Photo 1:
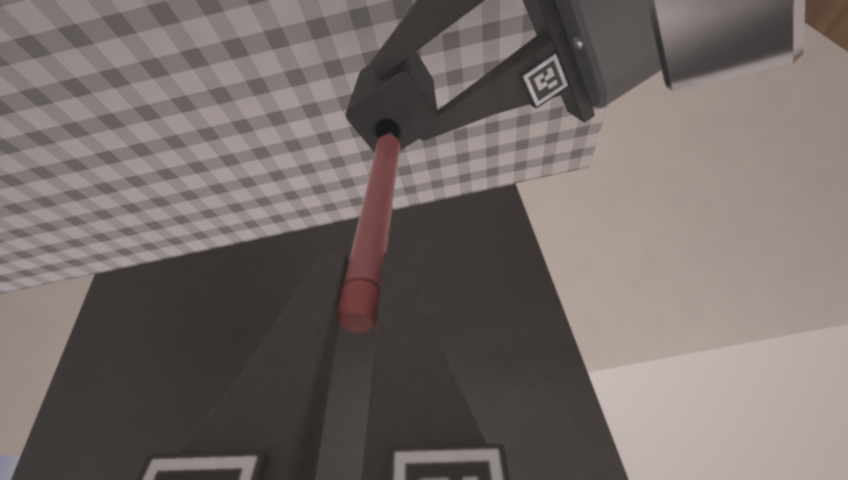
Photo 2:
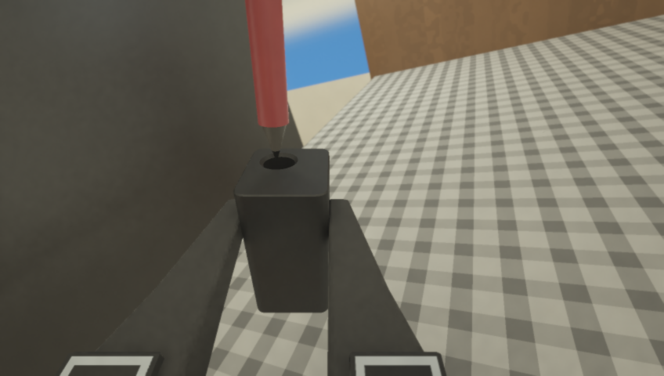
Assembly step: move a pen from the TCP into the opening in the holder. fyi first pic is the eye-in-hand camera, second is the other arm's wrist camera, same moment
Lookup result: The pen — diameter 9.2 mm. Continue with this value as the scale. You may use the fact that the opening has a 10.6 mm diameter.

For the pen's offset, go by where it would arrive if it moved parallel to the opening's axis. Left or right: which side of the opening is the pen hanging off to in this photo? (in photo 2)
left

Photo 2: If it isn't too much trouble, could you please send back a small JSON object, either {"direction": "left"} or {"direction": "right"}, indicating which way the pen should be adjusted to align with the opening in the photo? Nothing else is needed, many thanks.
{"direction": "right"}

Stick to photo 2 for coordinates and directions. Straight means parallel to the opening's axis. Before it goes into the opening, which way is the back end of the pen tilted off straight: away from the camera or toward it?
The back end is tilted 1.6° away from the camera.

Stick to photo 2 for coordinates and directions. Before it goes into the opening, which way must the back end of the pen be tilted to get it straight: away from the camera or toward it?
The back end must be tilted 1.6° toward the camera.

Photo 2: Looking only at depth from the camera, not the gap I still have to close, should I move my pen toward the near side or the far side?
Toward the far side.
